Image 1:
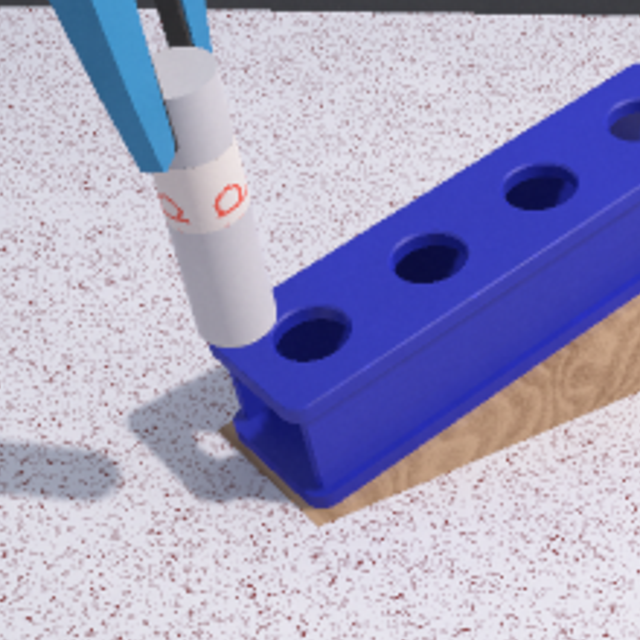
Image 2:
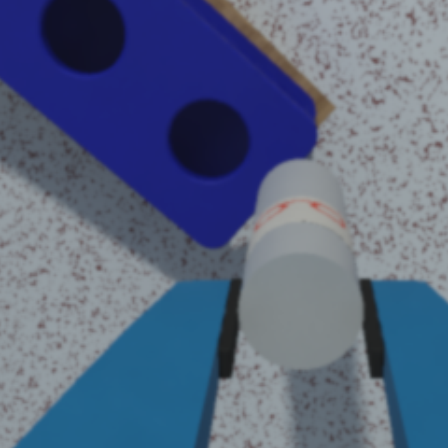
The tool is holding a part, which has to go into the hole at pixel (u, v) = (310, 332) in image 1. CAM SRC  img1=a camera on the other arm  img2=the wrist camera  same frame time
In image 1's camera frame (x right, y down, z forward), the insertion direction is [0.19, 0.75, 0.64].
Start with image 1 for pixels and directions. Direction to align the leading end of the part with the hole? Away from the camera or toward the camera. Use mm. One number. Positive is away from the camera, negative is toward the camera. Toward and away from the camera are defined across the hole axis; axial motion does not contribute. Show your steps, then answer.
Image 1: leading end at [237, 322], hole at [310, 332]
Image 2: leading end at [300, 200], hole at [208, 142]
Let g be the gap along the axis, d the offset away from image 1's camera, and s the offset to the right in image 1
s ≈ -14.1 mm
In image 1 it looks 5.6 mm out along the axis: 0.75 g + 0.66 d + 0.02 s = 5.6
In image 2 it looks 20.5 mm across the axis (right is positive): -0.66 d - 0.75 s = 20.5
Solving: g = 21.1 mm, d = -15.0 mm
Answer: +15.0

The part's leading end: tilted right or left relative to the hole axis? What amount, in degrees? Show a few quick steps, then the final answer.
Leading end at [237, 322]
50 mm back along its center line: [183, 118]
If it were straight, that would be at [176, 118]
The difference has a component of 7.2 px right
At about 5.57 px/mm, that's 7.2 / 5.57 = 1.3 mm
Its back end leans asin(1.3 / 50) = 1° that way, so its leading end points left
Answer: Left, 1°

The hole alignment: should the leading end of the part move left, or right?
Right
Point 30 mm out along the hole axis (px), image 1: [282, 225]
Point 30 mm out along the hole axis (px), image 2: [193, 177]
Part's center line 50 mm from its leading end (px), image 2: [300, 287]
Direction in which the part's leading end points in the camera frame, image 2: [0.02, -0.36, 0.93]
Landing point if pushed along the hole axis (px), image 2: [300, 173]
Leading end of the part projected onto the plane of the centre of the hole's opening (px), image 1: [259, 396]
